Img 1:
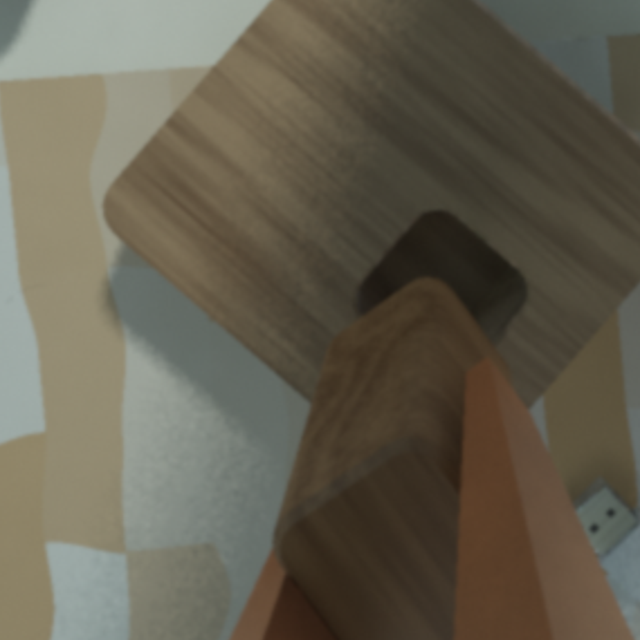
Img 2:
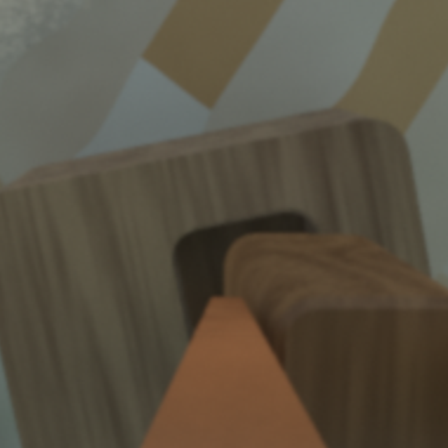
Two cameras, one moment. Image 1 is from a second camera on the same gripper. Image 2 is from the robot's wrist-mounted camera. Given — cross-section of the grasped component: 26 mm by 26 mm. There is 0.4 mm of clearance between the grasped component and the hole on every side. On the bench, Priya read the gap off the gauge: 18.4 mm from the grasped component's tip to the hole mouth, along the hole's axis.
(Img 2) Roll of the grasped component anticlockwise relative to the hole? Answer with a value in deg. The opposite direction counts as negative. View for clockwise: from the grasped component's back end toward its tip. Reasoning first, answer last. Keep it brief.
Across its tip, its midline runs from (229, 311) to (371, 311)
Matched to the hole, that would run from (230, 326) to (370, 295)
So it's rolled about 13° clockwise
Answer: -13
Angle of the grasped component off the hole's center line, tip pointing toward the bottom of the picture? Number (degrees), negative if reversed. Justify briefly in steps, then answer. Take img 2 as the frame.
Tip at (300, 311)
50 mm back along its center line: (381, 406)
If it were straight, that would be at (348, 410)
The difference has a component of 2.8 px toward the top of the picture
At about 8.27 px/mm, that's 2.8 / 8.27 = 0.3 mm
Its back end leans asin(0.3 / 50) = 0° that way
Answer: 0
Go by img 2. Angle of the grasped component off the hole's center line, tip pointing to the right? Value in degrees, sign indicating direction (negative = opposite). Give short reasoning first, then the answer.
Tip at (300, 311)
50 mm back along its center line: (381, 406)
If it were straight, that would be at (348, 410)
The difference has a component of 33.8 px to the right
At about 8.5 px/mm, that's 33.8 / 8.5 = 4.0 mm
Its back end leans asin(4.0 / 50) = 5° that way, so its tip points to the left
Answer: -5
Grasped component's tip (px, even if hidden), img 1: (419, 364)
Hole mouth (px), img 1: (442, 296)
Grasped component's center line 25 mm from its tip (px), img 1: (410, 447)
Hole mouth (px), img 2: (253, 293)
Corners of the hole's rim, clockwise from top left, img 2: (166, 236), (312, 206), (339, 349), (195, 378)
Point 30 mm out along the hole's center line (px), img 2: (266, 335)
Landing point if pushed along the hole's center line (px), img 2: (289, 287)
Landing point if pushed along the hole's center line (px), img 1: (418, 321)
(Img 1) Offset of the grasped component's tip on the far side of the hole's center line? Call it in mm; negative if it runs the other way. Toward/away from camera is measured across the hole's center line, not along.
4.6
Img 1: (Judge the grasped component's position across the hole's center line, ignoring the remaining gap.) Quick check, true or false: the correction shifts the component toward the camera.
True
